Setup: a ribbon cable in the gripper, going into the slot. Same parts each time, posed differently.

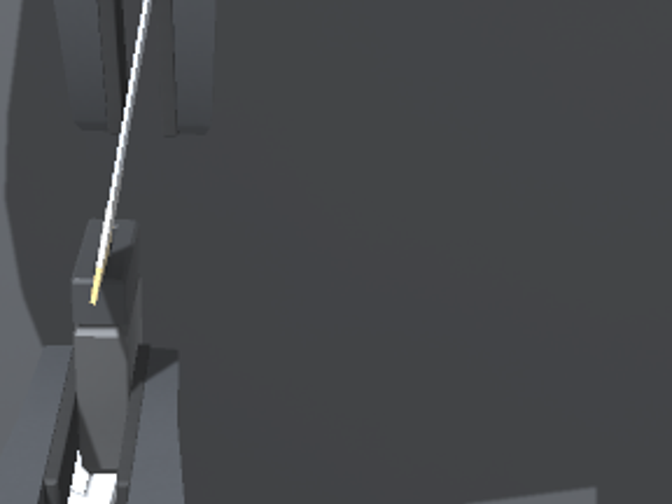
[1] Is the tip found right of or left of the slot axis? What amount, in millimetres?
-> 0.9 mm left

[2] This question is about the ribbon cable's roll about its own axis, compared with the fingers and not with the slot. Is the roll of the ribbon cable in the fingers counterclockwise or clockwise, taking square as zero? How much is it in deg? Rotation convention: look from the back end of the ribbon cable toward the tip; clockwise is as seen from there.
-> 0°

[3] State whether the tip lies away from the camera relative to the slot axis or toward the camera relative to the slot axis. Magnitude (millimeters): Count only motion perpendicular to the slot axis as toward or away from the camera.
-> 9.4 mm toward

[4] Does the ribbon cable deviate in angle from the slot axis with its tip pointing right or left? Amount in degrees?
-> 11° left

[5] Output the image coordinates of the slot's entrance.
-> [106, 247]

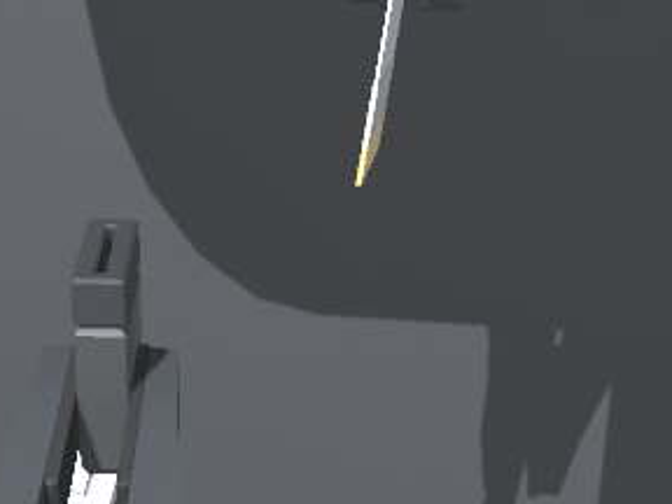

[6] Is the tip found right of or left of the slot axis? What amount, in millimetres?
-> 27.8 mm right

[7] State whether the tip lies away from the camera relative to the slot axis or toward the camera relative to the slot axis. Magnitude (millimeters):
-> 6.1 mm toward

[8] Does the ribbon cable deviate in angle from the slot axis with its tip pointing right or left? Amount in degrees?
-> 7° left

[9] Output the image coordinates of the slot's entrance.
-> [106, 247]

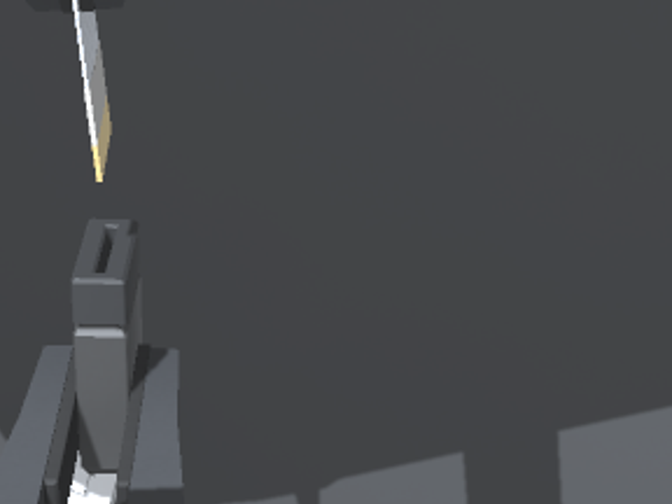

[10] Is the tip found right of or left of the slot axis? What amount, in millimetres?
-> 0.2 mm right

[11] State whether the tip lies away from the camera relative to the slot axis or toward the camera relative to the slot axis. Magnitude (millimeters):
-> 4.5 mm away

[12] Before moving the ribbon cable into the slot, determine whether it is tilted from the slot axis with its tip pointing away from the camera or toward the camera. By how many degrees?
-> 6° away

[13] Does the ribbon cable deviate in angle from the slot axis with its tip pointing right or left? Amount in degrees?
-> 5° right

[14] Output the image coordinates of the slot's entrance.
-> [106, 247]

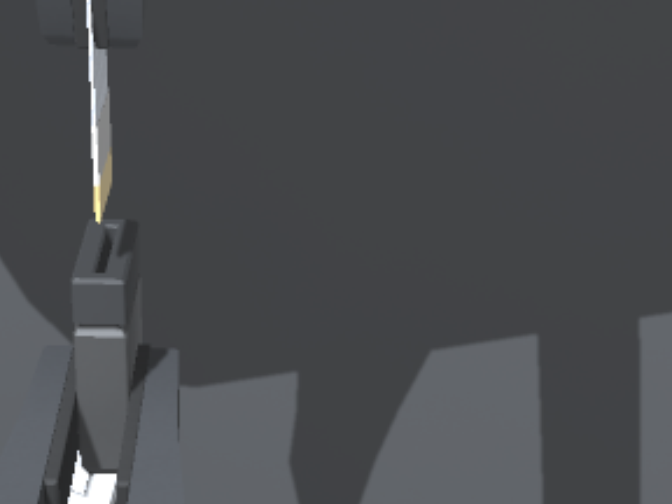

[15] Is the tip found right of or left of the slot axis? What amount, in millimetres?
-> 0.0 mm

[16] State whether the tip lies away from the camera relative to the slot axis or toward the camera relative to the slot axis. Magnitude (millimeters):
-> 0.0 mm

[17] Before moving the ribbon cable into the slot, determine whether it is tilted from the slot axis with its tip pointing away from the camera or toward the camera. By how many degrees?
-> 0°

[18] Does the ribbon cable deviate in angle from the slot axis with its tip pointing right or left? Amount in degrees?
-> 0°

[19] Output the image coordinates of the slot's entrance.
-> [106, 247]

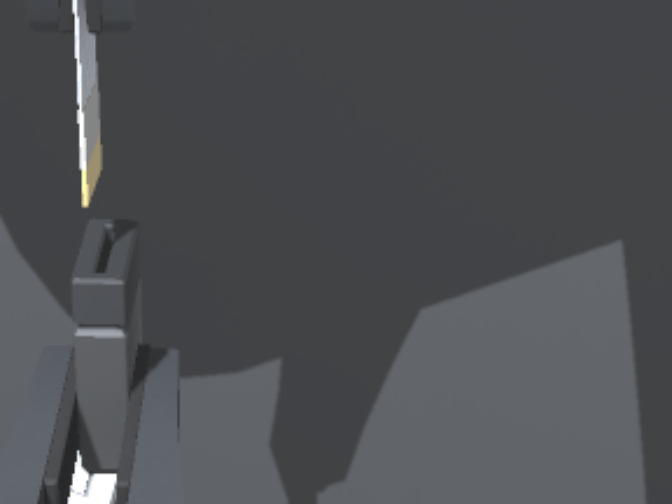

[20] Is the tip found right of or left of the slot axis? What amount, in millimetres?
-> 1.2 mm left

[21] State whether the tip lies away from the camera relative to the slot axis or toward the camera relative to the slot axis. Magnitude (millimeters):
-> 2.9 mm away

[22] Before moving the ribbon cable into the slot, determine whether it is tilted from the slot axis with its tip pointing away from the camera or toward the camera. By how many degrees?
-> 1° toward

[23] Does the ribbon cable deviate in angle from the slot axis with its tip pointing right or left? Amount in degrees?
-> 0°

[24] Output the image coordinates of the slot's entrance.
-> [106, 247]

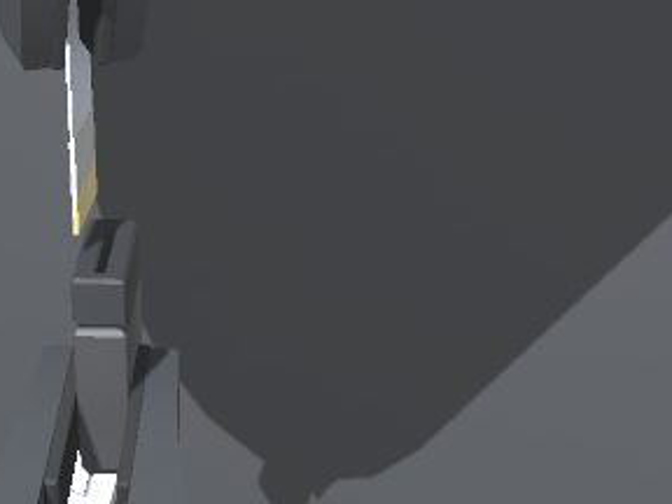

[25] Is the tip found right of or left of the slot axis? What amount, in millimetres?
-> 2.1 mm left

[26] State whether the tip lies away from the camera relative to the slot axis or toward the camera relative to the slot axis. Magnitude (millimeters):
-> 4.4 mm away

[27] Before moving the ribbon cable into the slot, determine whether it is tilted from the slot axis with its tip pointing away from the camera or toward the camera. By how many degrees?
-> 0°

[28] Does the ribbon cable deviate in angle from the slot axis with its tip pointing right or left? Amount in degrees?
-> 0°

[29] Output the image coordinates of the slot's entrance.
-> [106, 247]

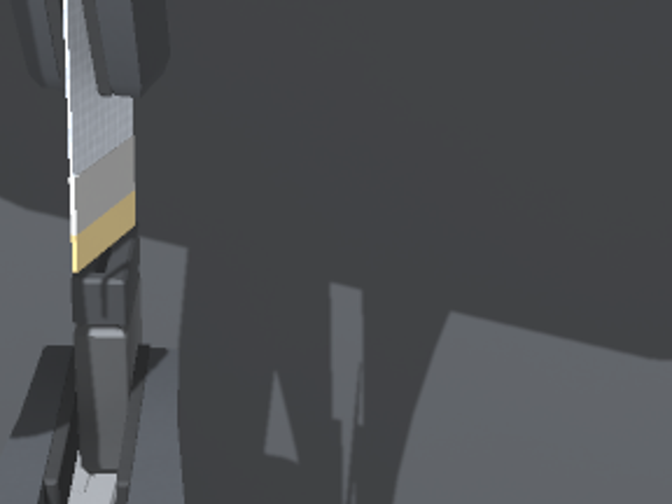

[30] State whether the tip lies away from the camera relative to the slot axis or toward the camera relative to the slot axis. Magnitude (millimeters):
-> 8.5 mm toward

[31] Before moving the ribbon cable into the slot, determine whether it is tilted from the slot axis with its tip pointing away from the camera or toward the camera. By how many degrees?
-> 3° away

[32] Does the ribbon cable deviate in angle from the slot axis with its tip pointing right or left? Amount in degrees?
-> 1° left

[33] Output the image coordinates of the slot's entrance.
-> [106, 247]

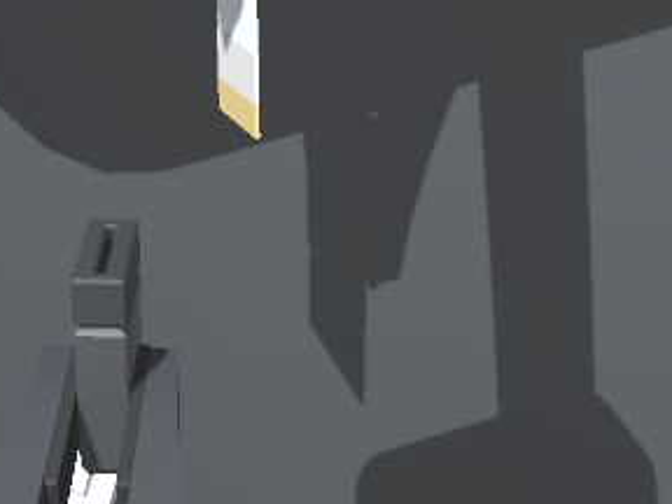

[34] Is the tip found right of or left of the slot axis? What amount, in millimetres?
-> 15.6 mm right

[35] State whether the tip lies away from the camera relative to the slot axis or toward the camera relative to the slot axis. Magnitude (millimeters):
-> 28.4 mm away

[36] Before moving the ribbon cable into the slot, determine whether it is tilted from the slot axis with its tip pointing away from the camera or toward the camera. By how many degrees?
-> 0°

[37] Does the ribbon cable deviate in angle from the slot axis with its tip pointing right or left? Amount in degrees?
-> 1° right

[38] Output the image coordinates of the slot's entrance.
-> [106, 247]
